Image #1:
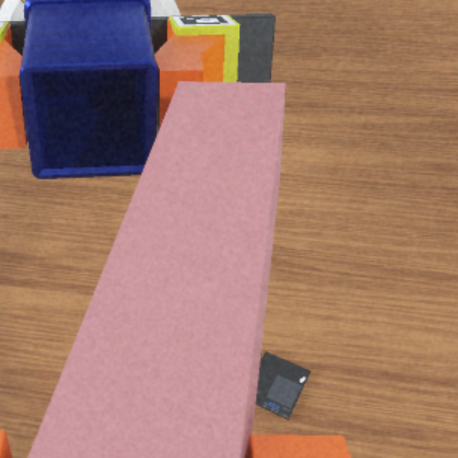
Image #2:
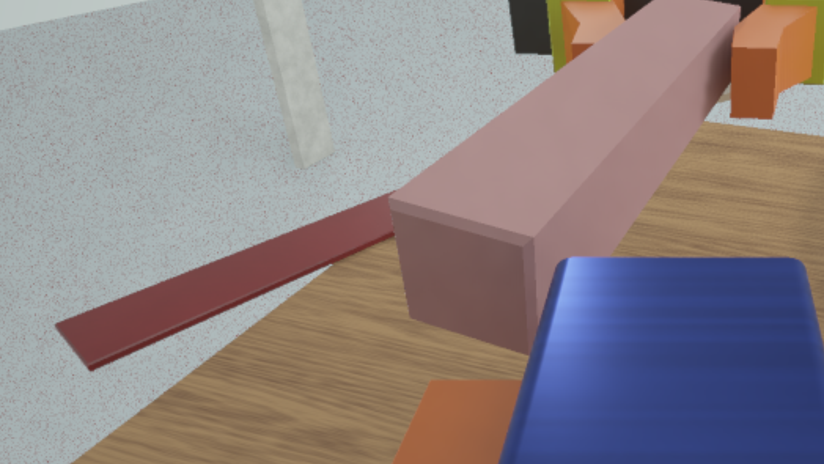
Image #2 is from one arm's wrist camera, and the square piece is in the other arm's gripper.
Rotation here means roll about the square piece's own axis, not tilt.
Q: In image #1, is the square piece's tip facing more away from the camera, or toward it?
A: Away

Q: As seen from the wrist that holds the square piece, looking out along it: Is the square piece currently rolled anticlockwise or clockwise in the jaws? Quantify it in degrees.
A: Anticlockwise, 5°

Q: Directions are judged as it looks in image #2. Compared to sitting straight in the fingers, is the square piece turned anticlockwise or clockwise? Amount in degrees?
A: Clockwise, 5°
